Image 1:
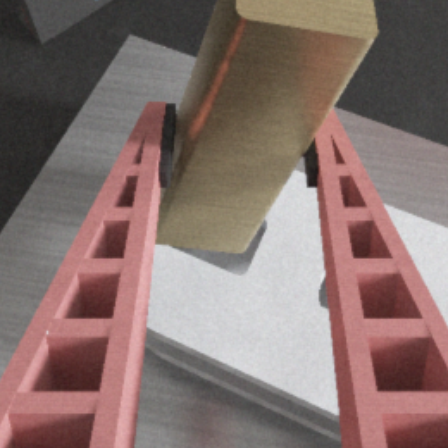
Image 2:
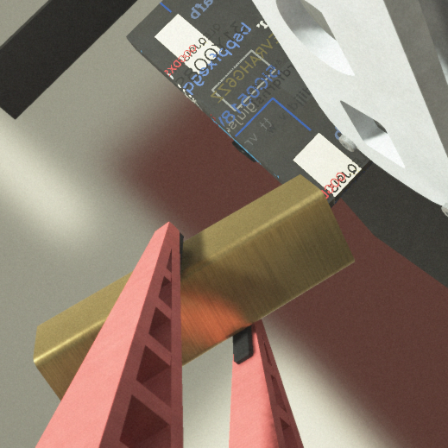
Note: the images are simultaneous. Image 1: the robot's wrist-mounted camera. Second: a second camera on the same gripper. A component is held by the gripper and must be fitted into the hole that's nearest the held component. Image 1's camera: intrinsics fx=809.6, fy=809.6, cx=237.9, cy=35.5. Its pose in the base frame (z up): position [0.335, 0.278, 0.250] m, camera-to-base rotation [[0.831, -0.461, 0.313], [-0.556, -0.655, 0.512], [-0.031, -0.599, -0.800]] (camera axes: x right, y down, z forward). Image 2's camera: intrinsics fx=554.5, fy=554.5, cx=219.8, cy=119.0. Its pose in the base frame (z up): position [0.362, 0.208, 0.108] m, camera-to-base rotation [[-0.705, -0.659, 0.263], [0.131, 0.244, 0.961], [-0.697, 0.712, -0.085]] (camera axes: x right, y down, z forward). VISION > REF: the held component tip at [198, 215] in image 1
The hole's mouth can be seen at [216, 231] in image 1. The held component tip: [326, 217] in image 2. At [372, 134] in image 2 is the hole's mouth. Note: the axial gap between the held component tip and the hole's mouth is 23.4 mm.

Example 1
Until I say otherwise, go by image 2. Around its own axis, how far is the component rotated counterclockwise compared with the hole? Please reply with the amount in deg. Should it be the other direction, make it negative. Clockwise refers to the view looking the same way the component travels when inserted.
24
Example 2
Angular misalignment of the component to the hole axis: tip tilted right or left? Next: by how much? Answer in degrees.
16 deg right
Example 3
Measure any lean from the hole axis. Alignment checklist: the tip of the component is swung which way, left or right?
right
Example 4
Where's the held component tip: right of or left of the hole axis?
Right
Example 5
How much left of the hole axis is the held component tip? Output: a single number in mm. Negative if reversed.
-5.4
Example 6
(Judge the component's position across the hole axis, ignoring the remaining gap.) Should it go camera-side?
No.
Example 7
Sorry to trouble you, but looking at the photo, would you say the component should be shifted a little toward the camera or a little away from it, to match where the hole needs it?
away
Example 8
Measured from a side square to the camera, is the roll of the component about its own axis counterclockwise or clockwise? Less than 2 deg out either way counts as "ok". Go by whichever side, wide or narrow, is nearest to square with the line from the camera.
Clockwise
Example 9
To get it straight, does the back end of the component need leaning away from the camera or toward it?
Away from the camera
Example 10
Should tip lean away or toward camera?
toward
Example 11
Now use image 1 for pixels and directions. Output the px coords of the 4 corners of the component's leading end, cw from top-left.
[151, 177], [246, 189], [247, 254], [146, 243]
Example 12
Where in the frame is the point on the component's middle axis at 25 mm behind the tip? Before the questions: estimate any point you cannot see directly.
[228, 153]
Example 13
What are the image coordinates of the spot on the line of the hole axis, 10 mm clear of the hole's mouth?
[214, 213]
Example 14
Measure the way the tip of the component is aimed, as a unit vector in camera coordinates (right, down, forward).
[-0.25, 0.62, 0.74]
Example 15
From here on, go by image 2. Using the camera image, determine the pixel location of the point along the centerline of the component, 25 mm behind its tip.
[235, 271]
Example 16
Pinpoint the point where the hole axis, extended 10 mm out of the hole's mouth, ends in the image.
[345, 163]
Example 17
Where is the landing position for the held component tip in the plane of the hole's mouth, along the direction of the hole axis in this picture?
[392, 146]
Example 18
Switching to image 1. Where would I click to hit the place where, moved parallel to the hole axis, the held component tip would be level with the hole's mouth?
[205, 258]
